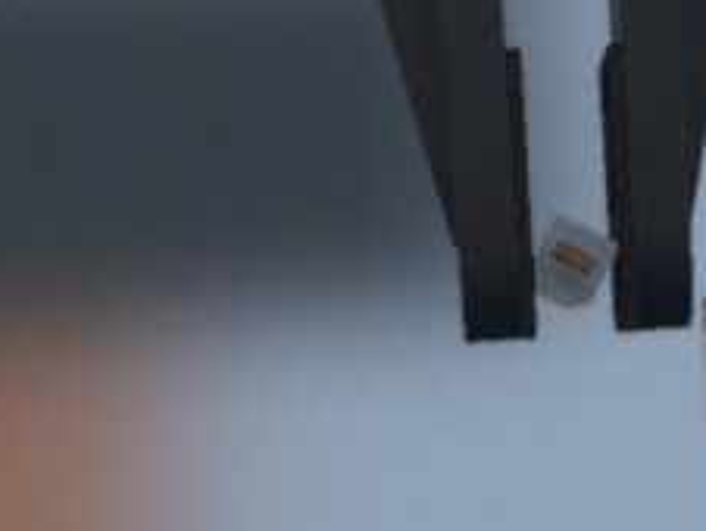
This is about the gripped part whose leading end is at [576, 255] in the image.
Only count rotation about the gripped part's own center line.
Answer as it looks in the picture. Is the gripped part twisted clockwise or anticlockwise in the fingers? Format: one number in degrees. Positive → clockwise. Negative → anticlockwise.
31
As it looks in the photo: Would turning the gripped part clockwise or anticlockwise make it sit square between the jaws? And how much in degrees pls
anticlockwise, 31°
